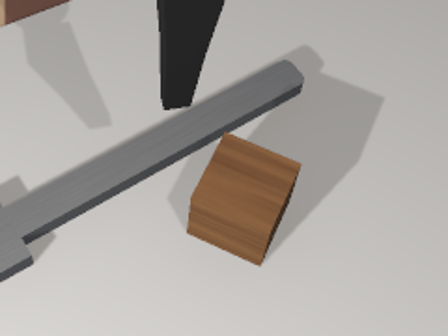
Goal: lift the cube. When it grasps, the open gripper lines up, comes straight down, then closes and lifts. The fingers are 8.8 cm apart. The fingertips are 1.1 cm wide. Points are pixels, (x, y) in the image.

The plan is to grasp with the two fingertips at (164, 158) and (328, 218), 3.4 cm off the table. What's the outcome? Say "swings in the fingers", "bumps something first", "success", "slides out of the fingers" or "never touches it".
success
